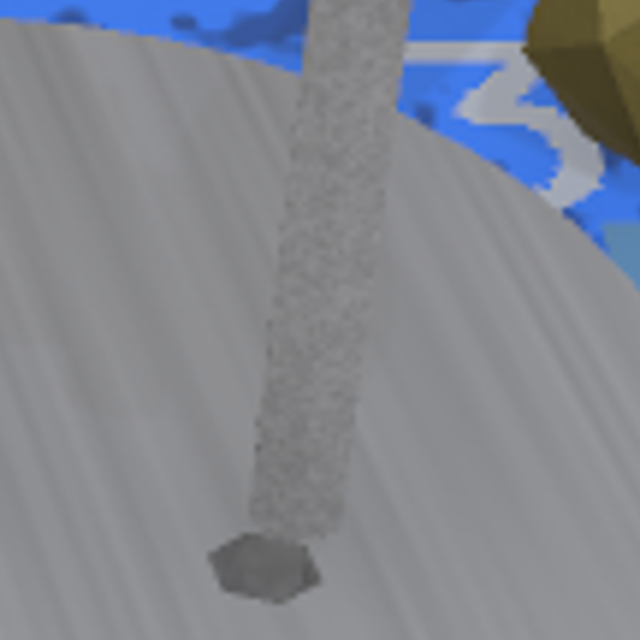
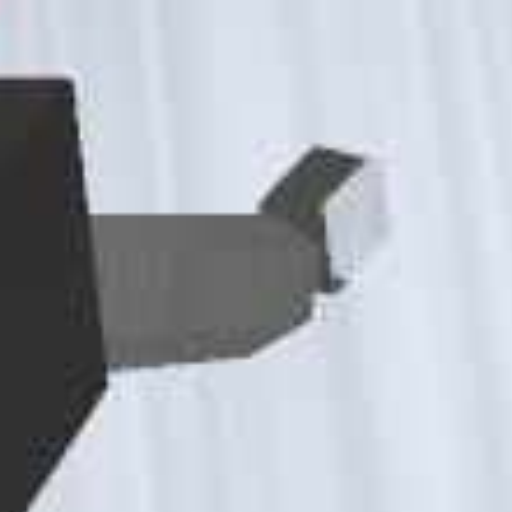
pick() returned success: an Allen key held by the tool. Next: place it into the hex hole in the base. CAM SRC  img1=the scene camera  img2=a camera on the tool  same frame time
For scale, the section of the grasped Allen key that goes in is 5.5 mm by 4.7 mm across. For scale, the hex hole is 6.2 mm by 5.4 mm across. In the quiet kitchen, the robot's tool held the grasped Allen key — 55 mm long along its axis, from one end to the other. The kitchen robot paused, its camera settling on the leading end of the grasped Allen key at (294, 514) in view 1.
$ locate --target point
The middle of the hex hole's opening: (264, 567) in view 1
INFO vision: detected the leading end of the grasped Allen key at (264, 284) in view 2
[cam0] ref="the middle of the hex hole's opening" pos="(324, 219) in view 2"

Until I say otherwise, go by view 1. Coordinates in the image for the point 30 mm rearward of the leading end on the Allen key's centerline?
(355, 40)
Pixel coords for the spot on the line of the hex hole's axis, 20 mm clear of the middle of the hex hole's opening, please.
(299, 261)
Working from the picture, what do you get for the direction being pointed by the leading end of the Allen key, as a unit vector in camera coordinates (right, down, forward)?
[0.04, 0.81, 0.58]
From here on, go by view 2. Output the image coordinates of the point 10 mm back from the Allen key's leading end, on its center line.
(146, 291)
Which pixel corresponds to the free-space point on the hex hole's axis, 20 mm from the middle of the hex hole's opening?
(88, 220)
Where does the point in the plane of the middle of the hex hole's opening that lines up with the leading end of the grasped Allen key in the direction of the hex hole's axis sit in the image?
(283, 283)
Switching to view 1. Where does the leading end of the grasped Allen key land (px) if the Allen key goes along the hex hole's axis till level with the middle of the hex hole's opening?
(291, 541)
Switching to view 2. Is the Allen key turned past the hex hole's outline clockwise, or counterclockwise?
clockwise
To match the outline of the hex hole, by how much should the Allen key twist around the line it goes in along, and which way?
Anticlockwise, 18°.
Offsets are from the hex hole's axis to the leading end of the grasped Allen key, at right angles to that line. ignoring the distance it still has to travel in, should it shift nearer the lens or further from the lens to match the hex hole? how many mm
nearer the lens, 1.3 mm
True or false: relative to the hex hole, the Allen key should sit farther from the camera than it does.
False
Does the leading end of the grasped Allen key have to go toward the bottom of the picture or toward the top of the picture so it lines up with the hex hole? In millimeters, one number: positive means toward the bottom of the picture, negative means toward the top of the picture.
-2.4
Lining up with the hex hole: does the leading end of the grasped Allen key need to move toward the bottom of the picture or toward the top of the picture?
up
